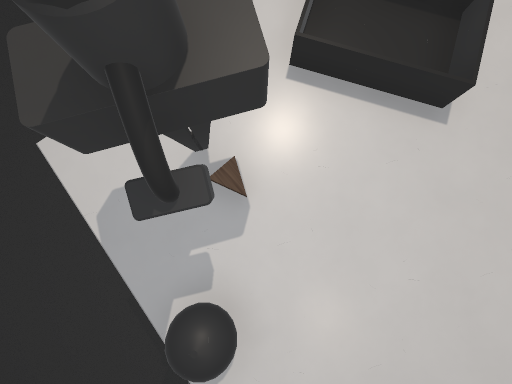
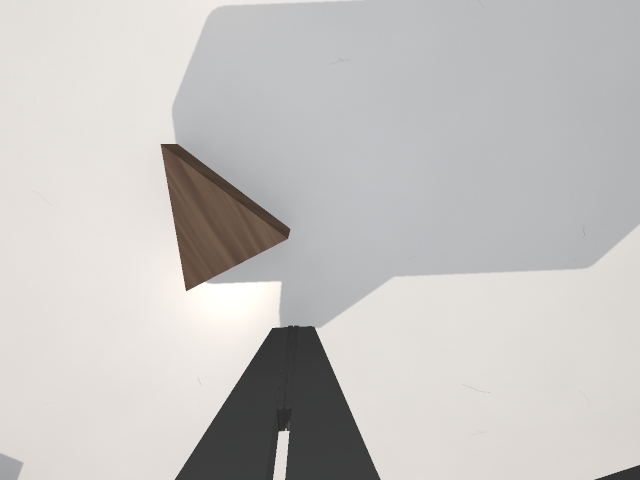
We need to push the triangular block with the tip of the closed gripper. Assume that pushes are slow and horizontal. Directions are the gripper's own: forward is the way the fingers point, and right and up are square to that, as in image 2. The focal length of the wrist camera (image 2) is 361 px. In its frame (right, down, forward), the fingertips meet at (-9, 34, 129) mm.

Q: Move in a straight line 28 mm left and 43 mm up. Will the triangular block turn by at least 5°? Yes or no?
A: Yes

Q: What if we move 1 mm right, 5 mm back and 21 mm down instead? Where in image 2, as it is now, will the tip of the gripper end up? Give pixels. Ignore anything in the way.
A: (299, 393)

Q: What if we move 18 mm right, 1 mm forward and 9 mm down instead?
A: (344, 353)

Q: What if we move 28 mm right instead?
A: (371, 330)

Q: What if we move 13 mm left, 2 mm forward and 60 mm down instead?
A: (269, 465)
